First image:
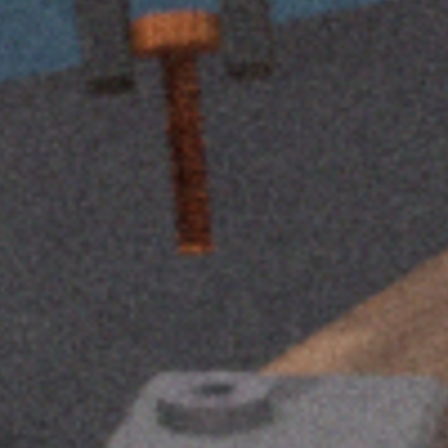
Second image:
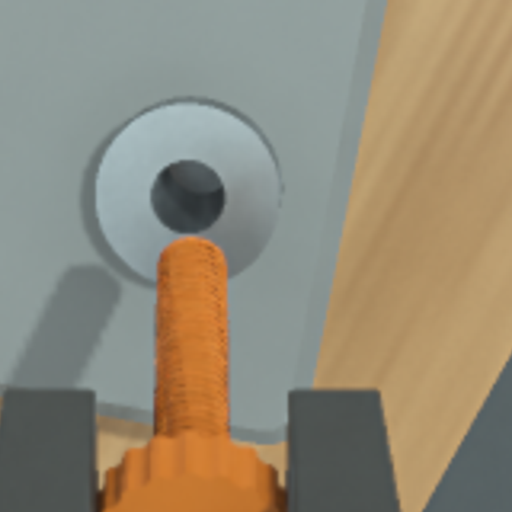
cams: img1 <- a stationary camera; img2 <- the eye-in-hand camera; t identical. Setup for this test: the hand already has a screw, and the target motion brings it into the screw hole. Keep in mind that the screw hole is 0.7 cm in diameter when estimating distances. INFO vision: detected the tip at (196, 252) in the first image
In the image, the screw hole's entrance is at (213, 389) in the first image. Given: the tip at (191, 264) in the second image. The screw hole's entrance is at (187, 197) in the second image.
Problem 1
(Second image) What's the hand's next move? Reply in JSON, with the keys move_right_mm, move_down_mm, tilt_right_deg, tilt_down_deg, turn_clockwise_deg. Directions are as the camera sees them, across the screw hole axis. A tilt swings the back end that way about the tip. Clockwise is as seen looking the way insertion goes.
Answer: {"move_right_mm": -1.7, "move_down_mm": -1.9, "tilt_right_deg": -3, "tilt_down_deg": -24, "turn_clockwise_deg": 0}
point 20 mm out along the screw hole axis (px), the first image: (207, 262)
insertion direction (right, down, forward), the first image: [0.04, 0.97, 0.25]
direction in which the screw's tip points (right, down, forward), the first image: [0.09, 0.98, -0.16]
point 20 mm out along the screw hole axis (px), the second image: (172, 239)
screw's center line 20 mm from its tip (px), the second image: (191, 414)
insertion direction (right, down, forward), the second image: [0.06, -0.30, 0.95]
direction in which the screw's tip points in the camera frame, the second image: [0.00, -0.66, 0.75]
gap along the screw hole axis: 21 mm
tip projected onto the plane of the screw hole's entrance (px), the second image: (206, 218)
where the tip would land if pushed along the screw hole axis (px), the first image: (202, 386)
